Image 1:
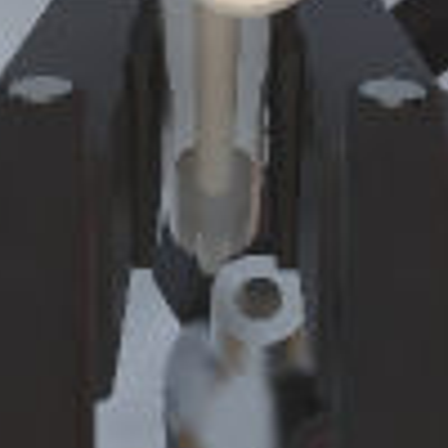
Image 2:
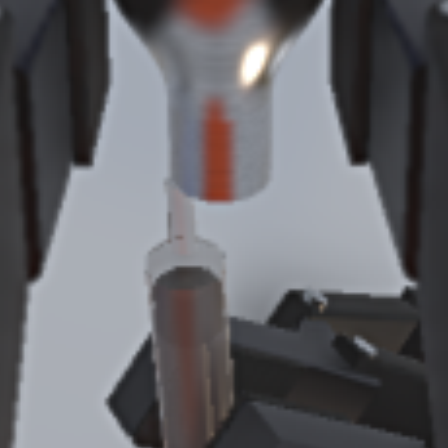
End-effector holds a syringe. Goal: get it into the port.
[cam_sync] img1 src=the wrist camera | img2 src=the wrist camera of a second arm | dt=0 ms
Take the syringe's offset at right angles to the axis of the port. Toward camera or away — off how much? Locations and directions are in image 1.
2.5 mm away from the camera.
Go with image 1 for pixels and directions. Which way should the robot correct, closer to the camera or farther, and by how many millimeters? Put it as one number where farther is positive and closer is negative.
-2.5 mm
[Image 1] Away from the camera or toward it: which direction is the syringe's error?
Away from the camera.
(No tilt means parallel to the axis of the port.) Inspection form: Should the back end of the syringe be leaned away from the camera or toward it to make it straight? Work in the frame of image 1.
The back end should be leaned 2.4° away from the camera.
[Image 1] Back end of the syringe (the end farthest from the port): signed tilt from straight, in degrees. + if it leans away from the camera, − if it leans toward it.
-2.4°
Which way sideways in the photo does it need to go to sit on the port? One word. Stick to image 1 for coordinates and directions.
right
